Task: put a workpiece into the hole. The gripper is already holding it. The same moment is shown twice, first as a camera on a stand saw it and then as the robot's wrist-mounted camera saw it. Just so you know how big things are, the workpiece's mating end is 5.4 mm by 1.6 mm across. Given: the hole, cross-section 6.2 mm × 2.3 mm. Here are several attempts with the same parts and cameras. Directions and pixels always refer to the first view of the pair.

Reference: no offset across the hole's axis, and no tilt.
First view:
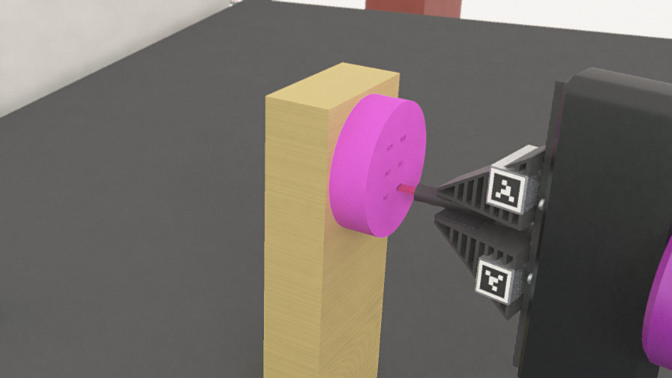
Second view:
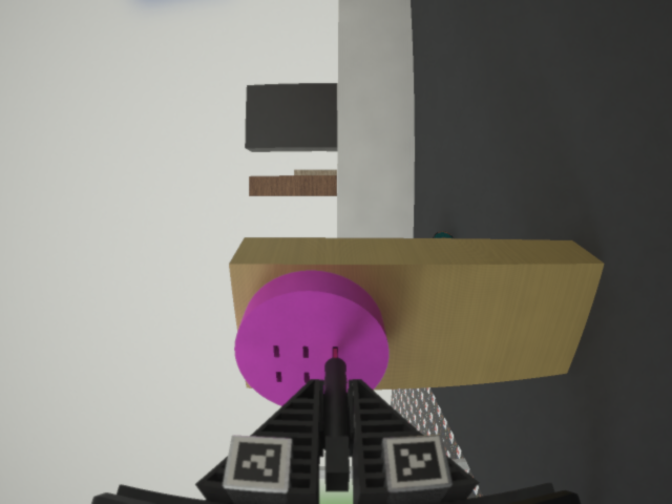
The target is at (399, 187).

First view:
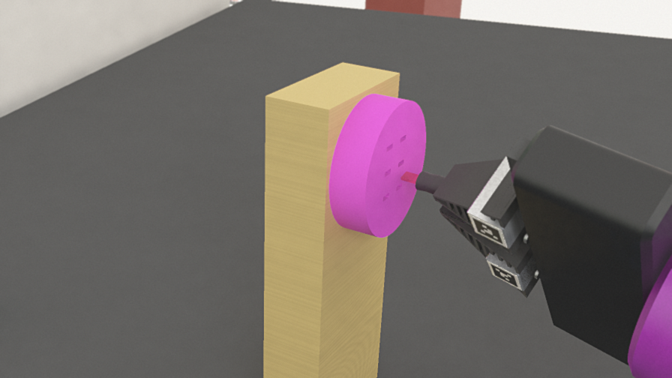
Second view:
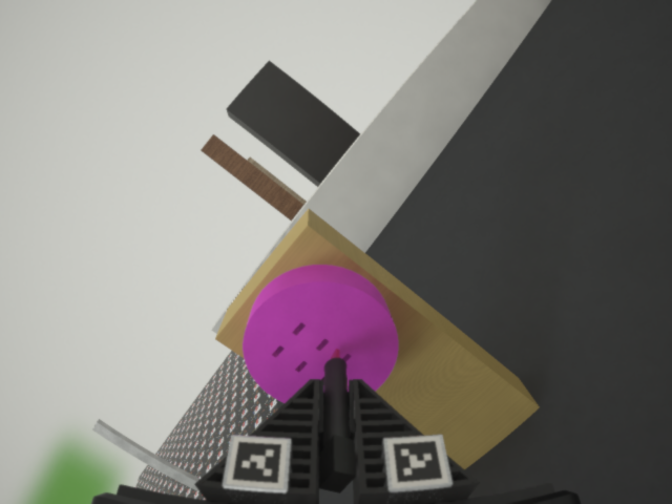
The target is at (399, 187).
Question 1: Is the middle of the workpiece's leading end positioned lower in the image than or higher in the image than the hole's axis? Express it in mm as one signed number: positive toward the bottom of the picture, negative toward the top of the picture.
-6
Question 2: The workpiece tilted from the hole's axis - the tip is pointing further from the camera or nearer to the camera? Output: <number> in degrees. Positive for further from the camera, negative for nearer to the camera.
4
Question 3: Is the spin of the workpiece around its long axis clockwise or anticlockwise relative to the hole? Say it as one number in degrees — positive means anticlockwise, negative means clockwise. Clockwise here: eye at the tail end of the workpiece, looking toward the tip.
15
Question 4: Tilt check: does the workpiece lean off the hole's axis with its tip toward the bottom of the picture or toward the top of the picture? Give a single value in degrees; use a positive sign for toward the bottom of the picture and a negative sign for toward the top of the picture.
-2
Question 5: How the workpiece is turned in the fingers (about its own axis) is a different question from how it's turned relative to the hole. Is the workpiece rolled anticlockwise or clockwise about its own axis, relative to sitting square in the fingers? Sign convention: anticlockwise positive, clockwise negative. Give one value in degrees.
-25

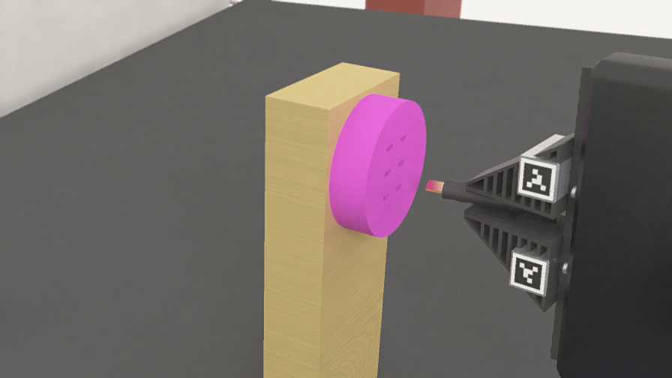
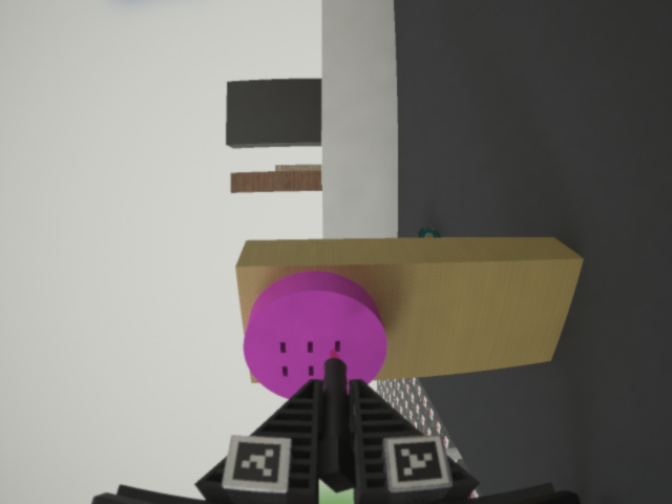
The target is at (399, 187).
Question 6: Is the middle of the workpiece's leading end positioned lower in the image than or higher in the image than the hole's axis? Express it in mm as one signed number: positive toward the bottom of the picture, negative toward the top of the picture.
-4
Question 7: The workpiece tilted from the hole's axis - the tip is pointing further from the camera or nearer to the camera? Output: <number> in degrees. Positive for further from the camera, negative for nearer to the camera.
0
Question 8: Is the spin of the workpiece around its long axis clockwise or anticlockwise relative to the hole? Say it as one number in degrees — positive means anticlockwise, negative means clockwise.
30
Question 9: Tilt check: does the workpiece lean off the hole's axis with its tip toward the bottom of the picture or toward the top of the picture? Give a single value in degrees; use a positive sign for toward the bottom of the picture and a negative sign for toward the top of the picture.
3
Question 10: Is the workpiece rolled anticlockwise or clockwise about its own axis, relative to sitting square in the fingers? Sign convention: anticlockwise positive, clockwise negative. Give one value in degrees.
30

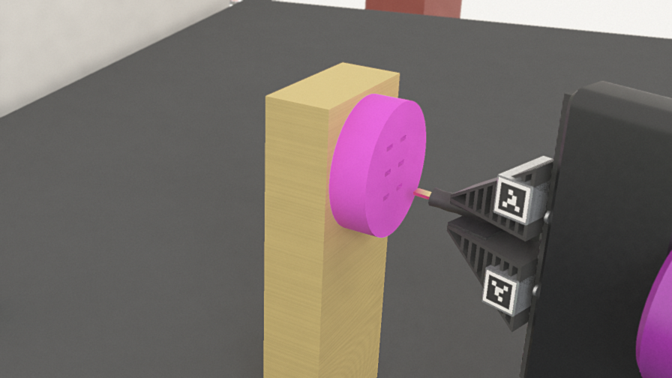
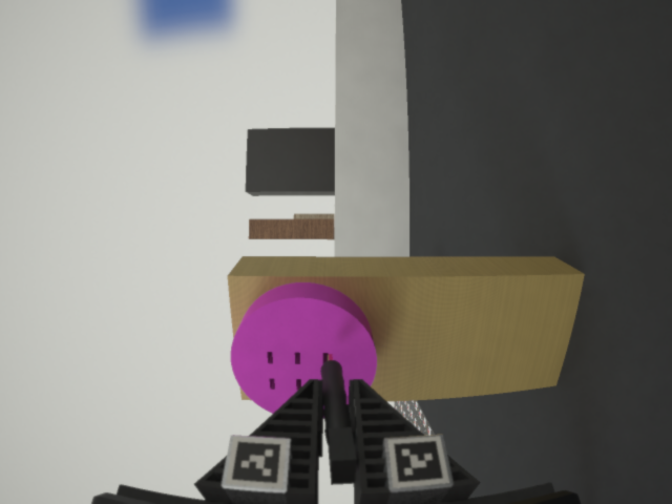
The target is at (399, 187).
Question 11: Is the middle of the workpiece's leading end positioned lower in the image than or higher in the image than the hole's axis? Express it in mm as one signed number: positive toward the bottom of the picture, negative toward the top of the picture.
0
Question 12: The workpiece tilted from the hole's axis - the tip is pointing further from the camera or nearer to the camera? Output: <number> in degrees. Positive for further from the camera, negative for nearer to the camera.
-1
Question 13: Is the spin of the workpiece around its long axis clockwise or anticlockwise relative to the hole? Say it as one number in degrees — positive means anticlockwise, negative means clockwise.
0
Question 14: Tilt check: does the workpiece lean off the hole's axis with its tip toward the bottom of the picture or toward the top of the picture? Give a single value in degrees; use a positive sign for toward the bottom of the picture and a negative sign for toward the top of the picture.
-3
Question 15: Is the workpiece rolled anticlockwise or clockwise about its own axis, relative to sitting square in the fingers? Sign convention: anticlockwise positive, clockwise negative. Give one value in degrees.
0

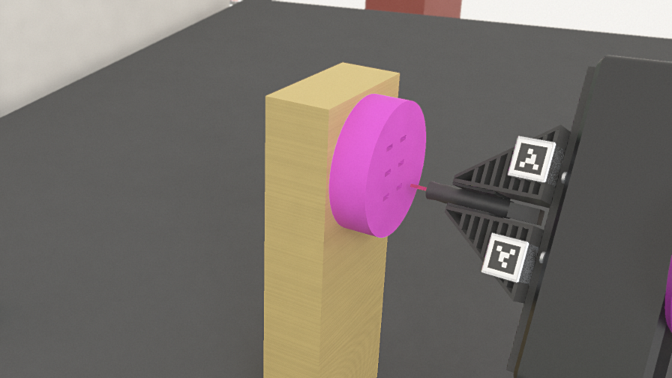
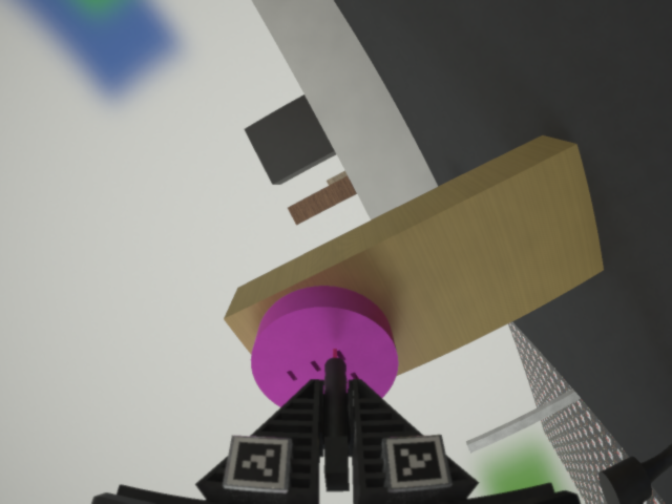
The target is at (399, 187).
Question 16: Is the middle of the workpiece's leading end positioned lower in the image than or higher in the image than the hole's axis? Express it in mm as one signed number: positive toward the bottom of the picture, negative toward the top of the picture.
-2
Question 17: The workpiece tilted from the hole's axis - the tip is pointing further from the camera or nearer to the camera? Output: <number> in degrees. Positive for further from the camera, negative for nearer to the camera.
0
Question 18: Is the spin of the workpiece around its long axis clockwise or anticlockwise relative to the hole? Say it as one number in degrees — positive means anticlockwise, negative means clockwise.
-26
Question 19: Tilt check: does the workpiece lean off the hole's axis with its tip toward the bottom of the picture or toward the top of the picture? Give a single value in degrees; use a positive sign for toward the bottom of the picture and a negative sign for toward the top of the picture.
0
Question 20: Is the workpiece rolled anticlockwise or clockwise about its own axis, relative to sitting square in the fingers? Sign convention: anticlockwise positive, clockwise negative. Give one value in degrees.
3

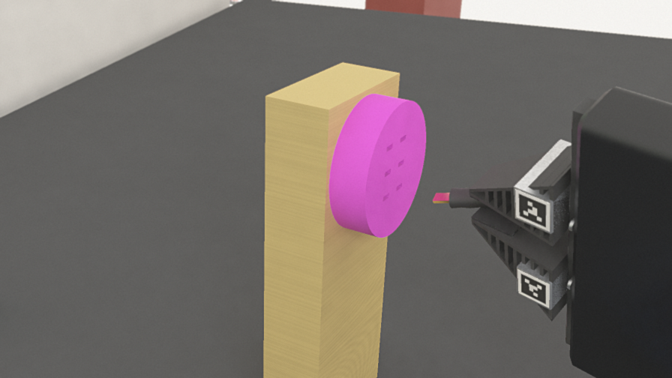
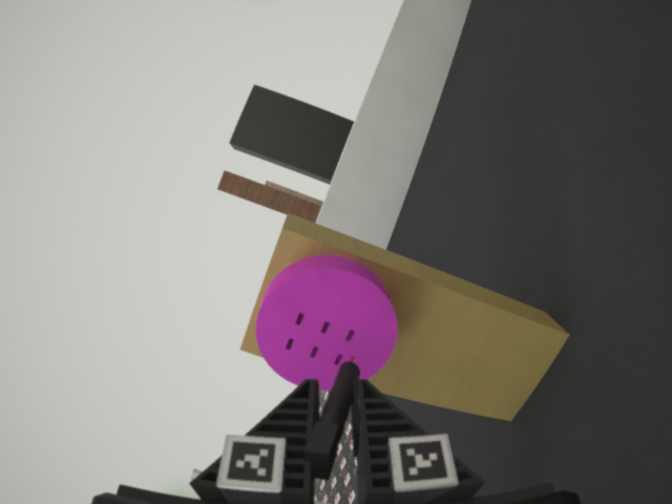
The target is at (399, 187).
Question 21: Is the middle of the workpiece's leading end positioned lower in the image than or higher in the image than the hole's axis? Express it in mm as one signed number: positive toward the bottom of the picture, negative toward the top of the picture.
1
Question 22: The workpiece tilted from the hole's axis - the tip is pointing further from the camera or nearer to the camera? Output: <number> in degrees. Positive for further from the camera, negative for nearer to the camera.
7
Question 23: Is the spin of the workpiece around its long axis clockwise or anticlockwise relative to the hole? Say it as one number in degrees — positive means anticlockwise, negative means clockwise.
21
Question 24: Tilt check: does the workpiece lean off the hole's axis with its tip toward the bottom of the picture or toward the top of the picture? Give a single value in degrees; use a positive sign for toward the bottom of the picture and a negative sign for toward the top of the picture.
13
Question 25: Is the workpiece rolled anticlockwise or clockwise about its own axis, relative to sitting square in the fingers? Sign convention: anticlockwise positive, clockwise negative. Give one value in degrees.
0
